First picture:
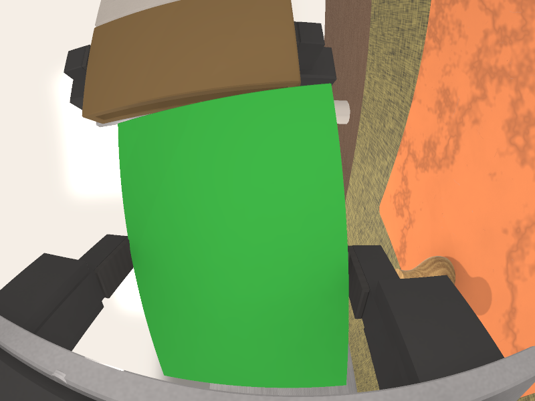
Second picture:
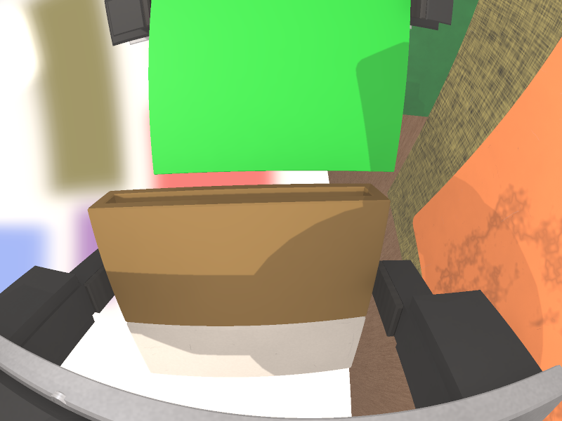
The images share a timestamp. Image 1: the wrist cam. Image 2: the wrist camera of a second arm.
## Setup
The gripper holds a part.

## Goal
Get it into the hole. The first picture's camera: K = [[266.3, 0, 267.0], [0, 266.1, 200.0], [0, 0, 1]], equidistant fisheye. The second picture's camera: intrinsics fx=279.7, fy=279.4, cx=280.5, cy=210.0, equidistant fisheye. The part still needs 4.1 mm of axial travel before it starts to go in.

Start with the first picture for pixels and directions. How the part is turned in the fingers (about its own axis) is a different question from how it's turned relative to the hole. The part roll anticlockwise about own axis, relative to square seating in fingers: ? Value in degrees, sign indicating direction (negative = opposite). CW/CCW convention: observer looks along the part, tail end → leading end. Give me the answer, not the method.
5
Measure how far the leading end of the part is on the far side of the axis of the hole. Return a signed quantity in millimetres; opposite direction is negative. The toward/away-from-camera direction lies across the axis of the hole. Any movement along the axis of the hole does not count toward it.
-10.6
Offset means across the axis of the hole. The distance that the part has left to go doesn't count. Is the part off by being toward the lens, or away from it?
Toward the lens, 10.6 mm.
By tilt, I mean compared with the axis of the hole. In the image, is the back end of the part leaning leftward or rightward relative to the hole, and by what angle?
Rightward, 2°
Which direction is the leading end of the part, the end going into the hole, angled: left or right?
left
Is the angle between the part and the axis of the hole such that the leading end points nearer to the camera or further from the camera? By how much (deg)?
nearer, 1 degree
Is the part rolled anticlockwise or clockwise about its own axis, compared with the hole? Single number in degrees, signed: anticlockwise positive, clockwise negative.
6
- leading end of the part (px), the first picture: (212, 101)
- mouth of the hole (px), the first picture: (182, 102)
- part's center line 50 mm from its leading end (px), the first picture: (230, 273)
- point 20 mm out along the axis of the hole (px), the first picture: (183, 162)
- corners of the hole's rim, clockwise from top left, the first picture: (94, 117), (288, 87), (287, 94), (104, 120)
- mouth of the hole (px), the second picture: (234, 193)
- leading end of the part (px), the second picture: (282, 168)
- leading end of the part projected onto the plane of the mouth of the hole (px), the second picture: (281, 183)
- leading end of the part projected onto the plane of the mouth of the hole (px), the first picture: (212, 88)
